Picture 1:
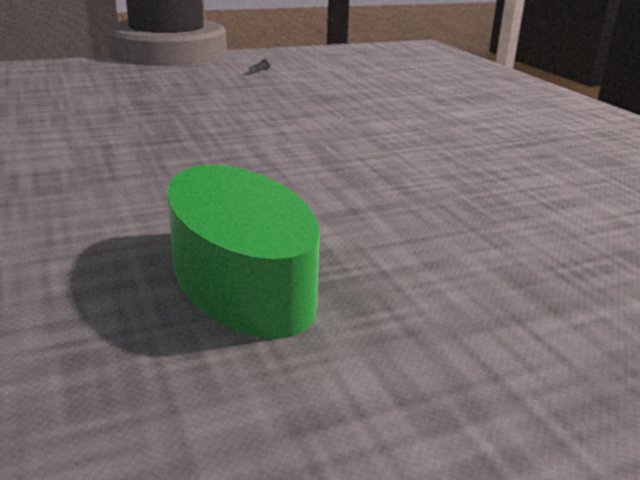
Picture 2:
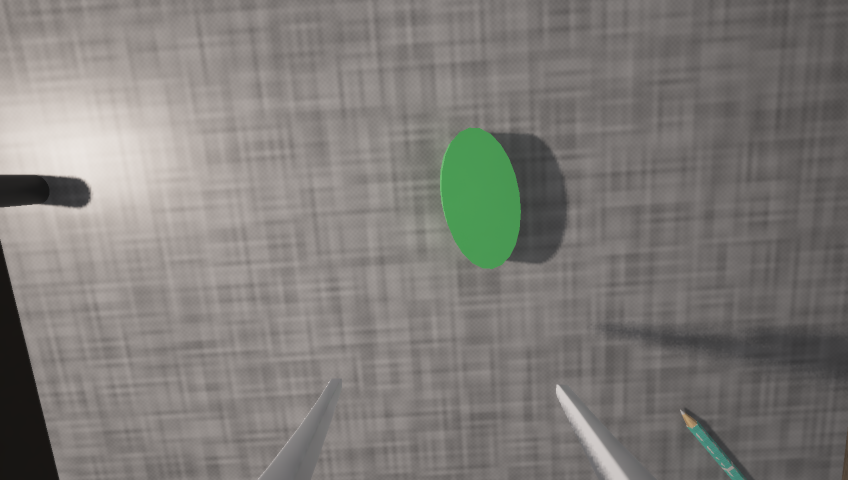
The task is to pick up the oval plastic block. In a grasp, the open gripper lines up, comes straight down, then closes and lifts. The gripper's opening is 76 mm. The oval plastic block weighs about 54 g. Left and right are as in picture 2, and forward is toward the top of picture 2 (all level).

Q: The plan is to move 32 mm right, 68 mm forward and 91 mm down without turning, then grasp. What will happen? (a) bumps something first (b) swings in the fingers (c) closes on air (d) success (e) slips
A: d

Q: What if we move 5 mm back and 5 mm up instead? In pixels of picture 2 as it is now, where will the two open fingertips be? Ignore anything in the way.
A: [339, 403] and [559, 409]

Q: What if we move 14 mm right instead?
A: [381, 383] and [595, 388]

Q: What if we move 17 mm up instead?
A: [331, 410] and [573, 417]

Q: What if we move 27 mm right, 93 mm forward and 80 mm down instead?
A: [421, 133] and [570, 137]

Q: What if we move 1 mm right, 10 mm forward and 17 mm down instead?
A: [352, 337] and [547, 343]

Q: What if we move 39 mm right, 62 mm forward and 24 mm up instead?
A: [458, 215] and [739, 222]

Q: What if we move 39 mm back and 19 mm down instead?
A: [354, 445] and [536, 450]
